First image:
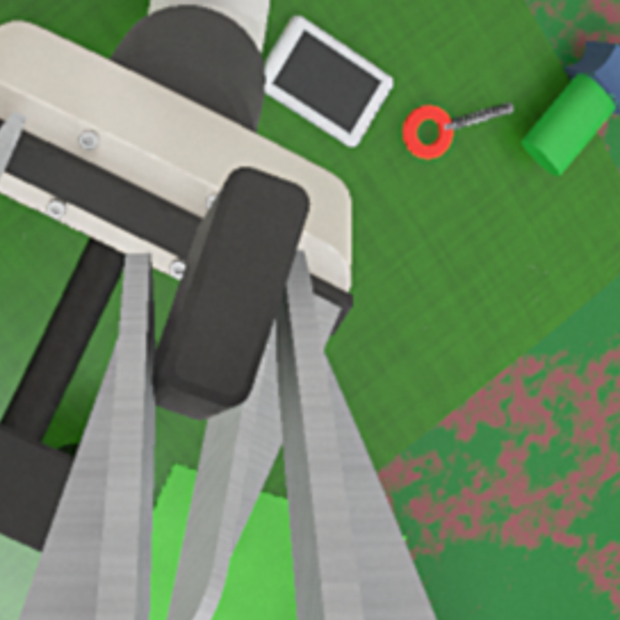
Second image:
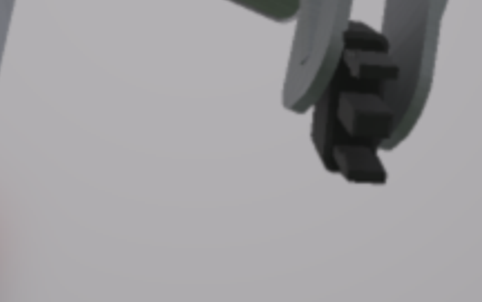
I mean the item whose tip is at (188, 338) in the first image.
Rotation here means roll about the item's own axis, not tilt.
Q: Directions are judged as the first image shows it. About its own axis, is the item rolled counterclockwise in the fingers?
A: no

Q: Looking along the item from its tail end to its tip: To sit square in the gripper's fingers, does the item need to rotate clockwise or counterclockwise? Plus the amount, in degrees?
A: counterclockwise, 20 degrees

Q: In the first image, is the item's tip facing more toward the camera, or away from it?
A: away

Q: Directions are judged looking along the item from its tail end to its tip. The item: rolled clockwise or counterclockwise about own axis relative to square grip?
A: clockwise
